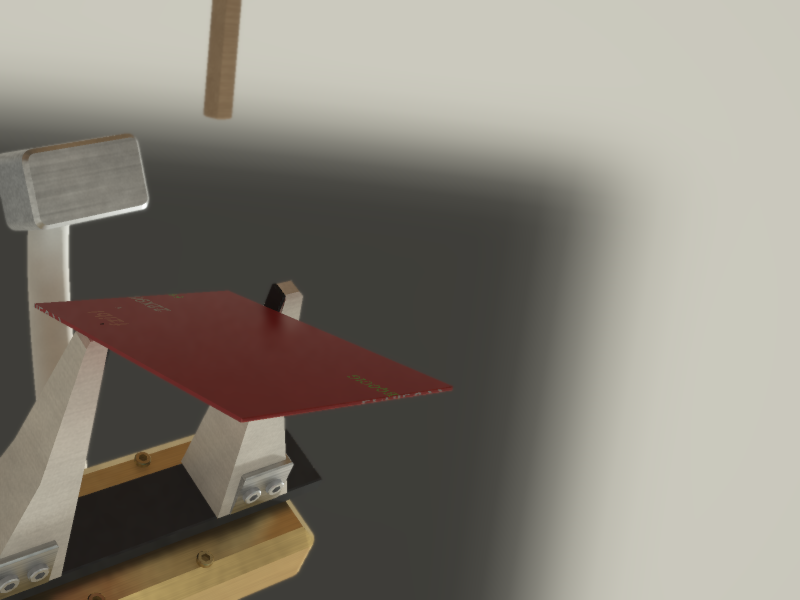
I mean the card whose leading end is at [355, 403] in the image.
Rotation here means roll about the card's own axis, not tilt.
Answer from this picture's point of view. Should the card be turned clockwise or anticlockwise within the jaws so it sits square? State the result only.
anticlockwise
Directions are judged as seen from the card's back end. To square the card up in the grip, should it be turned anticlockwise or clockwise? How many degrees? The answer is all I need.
clockwise, 8 deg
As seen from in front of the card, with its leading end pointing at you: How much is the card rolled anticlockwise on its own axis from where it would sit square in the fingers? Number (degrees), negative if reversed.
-8
